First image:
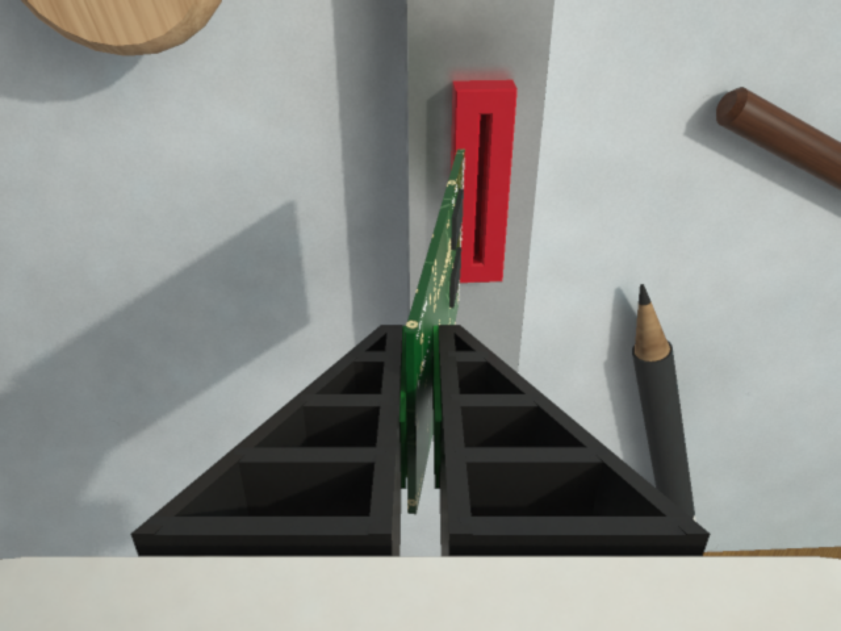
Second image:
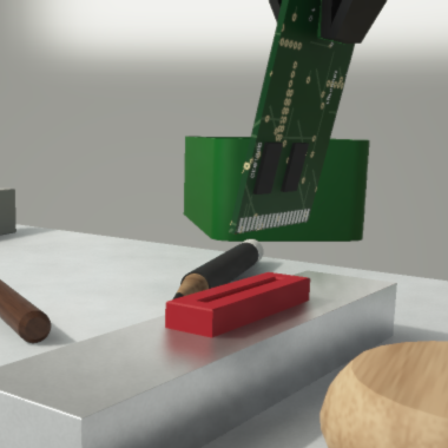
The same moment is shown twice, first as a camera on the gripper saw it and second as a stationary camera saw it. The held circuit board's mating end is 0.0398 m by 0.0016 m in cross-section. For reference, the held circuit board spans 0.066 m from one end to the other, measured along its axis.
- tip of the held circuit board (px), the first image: [458, 230]
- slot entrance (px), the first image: [481, 194]
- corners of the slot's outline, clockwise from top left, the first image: [480, 115], [490, 115], [481, 264], [473, 264]
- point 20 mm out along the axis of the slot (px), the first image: [492, 233]
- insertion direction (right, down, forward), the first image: [-0.06, -0.57, 0.82]
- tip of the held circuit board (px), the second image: [271, 226]
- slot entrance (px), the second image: [243, 288]
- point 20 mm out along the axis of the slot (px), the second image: [246, 215]
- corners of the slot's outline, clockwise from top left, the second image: [198, 300], [275, 276], [282, 277], [206, 301]
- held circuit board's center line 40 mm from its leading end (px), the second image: [310, 71]
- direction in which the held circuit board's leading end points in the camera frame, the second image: [-0.19, 0.93, 0.32]
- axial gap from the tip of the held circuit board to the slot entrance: 17.6 mm
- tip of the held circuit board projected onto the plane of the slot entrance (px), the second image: [268, 292]
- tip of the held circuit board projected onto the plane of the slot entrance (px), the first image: [451, 196]
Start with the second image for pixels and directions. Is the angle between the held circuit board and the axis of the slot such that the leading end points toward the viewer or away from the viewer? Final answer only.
away
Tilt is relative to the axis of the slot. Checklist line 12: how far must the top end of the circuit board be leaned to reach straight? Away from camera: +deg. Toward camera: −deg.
5°
